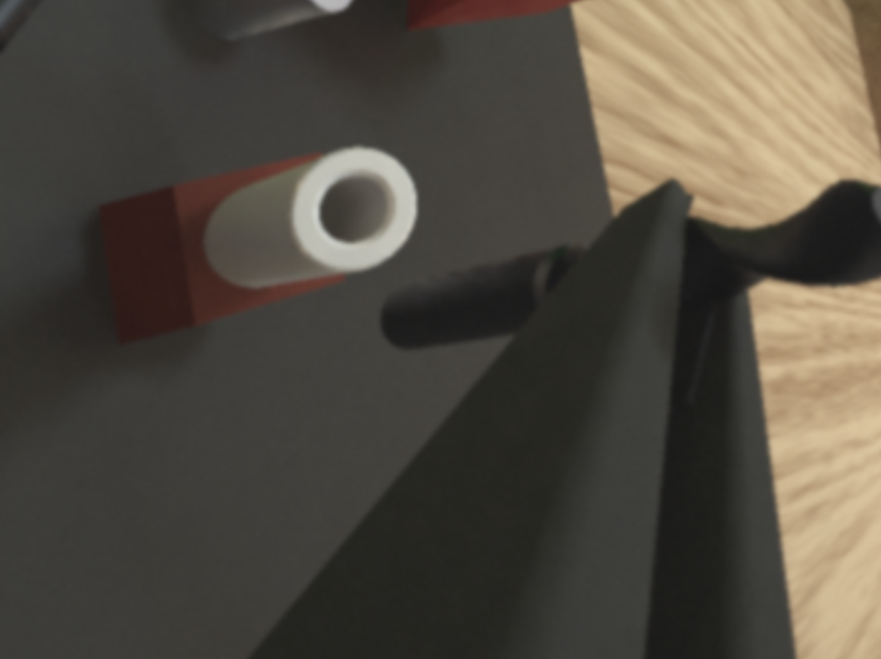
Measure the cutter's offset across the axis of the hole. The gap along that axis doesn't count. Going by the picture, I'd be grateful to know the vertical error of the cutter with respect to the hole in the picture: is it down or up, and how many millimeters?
Down, 14 mm

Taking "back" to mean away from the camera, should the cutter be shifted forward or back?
forward

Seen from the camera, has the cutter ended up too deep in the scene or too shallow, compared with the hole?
Too deep

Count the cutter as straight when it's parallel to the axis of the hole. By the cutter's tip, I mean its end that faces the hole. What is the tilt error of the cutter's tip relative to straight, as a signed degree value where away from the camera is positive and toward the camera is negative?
-2°

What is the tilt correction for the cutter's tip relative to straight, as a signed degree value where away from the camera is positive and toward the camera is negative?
+2°

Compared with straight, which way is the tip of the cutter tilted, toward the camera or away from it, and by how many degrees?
Toward the camera, 2°

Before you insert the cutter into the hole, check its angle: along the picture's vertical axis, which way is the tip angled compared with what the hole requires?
Down

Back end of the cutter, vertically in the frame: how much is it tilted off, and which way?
2°, up

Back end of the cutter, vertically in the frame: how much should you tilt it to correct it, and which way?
2°, down
